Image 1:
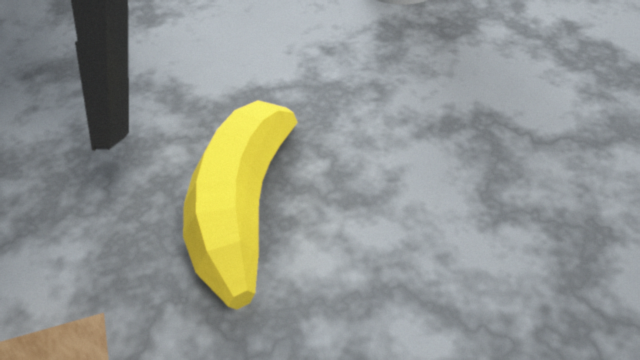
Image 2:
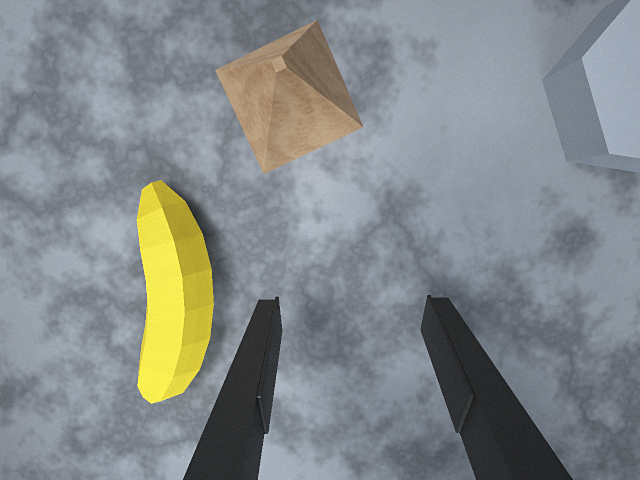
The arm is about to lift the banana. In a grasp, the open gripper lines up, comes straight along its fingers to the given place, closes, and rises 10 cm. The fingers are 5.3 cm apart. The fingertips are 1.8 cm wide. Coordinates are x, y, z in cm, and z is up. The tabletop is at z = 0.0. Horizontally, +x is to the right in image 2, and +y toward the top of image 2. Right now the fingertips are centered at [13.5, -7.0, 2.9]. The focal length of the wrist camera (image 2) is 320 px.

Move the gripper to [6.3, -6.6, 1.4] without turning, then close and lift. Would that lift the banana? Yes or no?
Yes

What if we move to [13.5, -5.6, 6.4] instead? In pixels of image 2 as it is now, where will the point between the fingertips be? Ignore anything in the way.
[364, 308]

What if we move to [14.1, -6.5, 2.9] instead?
[367, 302]

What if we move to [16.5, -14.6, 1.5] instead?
[414, 471]

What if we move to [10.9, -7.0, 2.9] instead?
[282, 313]
